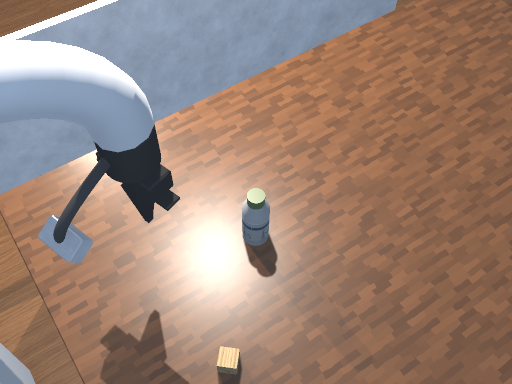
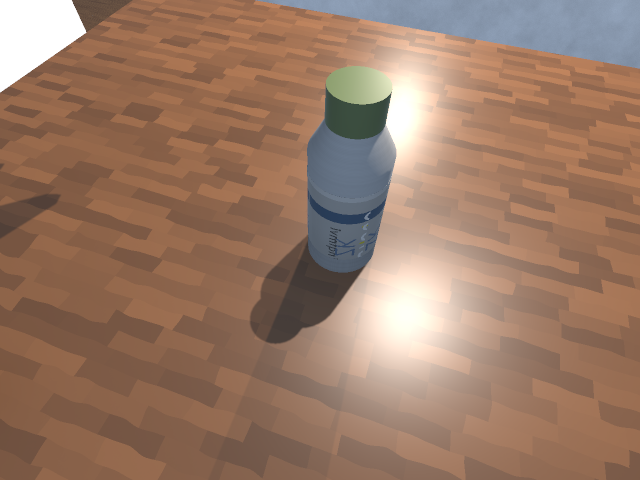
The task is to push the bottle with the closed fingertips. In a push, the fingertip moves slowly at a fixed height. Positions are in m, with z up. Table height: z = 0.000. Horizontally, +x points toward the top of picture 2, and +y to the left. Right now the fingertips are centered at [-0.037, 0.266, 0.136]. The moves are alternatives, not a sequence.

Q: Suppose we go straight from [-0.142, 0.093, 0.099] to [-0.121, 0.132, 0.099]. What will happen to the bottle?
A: It starts to tip over.

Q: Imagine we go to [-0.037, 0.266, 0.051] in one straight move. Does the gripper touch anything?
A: No

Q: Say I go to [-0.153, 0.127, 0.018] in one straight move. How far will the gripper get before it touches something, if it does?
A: About 0.163 m

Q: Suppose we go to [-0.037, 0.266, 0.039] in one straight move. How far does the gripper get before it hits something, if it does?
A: All the way
